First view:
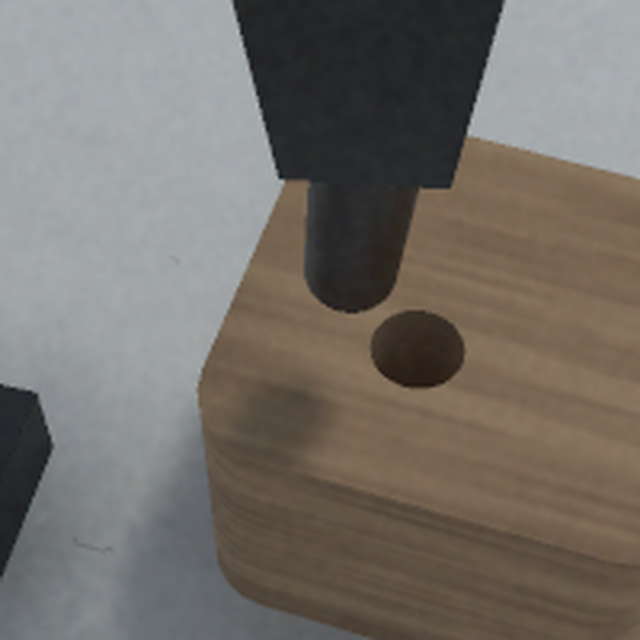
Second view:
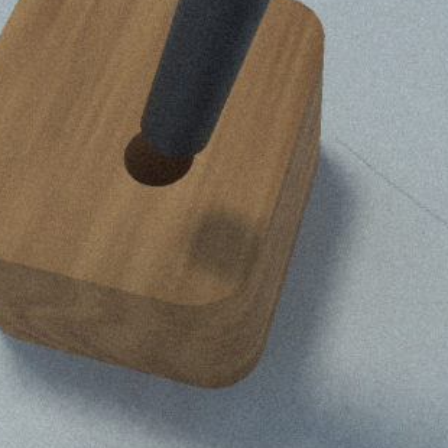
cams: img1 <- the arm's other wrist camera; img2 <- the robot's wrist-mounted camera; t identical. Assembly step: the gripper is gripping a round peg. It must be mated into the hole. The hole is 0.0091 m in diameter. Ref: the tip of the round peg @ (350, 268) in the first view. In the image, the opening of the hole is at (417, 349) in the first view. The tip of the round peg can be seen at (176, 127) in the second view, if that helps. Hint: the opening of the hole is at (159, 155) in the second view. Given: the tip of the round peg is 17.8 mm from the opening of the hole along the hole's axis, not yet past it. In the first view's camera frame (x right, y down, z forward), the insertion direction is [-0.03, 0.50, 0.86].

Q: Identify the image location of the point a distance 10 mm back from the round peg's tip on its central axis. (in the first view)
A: (357, 222)

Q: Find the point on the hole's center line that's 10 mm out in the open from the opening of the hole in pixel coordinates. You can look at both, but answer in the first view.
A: (425, 285)

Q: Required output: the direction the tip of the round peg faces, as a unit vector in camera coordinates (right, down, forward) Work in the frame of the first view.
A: [-0.06, 0.22, 0.97]

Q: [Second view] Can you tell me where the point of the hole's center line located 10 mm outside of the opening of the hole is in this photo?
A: (149, 113)

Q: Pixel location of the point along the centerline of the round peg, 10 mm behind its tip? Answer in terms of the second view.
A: (195, 74)

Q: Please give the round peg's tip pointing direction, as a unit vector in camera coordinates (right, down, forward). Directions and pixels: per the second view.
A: [-0.30, 0.53, 0.79]

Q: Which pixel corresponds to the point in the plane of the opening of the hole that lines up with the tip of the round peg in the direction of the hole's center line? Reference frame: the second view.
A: (190, 202)

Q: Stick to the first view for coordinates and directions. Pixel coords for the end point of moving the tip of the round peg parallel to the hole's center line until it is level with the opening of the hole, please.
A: (345, 384)

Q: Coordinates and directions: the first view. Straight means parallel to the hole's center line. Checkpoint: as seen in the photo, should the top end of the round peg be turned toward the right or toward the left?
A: left

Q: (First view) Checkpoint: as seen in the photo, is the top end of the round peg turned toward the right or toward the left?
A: right

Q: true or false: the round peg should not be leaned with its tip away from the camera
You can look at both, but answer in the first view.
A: true

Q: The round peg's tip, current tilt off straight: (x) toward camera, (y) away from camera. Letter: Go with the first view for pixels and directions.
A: y

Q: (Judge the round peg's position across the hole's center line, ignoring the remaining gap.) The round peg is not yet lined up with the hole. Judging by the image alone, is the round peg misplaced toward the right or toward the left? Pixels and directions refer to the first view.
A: Toward the left

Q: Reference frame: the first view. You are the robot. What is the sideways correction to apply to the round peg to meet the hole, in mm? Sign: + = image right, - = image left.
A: +7 mm

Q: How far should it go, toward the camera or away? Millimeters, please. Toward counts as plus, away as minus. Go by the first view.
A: -5 mm

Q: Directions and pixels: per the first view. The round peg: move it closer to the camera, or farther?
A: Farther
